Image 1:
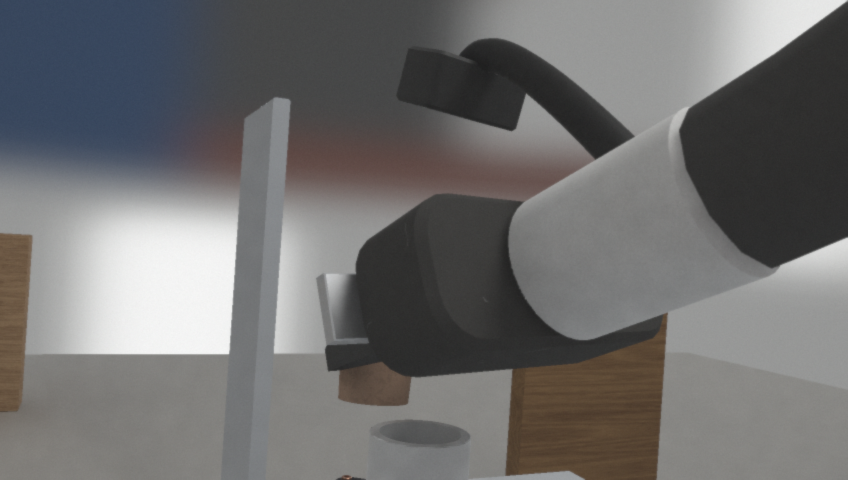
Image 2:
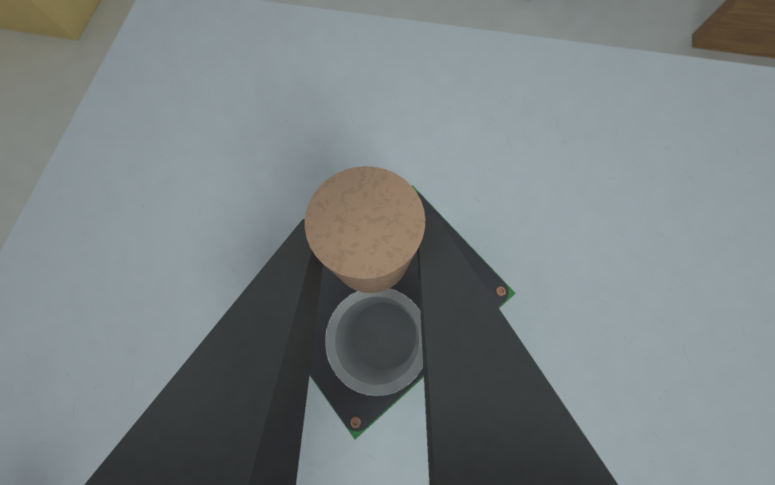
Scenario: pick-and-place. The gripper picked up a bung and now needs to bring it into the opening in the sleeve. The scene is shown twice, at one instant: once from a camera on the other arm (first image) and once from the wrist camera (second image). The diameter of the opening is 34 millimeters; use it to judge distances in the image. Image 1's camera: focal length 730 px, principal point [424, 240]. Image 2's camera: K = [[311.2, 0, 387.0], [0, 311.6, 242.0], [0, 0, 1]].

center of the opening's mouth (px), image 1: [420, 432]
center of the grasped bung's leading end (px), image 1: [373, 400]
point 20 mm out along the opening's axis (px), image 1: [423, 384]
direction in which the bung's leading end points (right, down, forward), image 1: [-0.08, 0.99, -0.08]
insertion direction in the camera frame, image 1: [-0.07, 1.00, 0.00]
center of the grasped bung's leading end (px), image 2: [371, 254]
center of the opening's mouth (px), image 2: [376, 339]
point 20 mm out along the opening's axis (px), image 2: [371, 342]
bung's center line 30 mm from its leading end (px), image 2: [366, 229]
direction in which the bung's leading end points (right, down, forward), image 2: [0.00, 0.30, 0.95]
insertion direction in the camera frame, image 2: [0.06, 0.25, 0.97]
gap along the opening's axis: 0.0062 m
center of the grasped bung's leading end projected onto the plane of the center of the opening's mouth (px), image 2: [372, 257]
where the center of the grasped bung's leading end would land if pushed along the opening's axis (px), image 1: [372, 414]
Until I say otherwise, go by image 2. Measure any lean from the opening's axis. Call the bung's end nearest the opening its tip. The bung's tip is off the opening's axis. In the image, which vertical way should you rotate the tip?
Up
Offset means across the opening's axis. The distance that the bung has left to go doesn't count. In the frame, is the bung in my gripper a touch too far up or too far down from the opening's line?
up
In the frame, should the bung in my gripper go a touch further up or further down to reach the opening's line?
down
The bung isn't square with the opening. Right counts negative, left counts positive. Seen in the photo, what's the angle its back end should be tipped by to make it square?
3.7°
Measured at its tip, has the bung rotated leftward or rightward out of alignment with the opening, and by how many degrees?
Leftward, 3.7°
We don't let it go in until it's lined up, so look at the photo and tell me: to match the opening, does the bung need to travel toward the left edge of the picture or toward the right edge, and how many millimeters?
Toward the right edge, 2.0 mm
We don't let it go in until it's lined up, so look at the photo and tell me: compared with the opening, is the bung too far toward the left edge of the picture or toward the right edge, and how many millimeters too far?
Toward the left edge, 2.0 mm
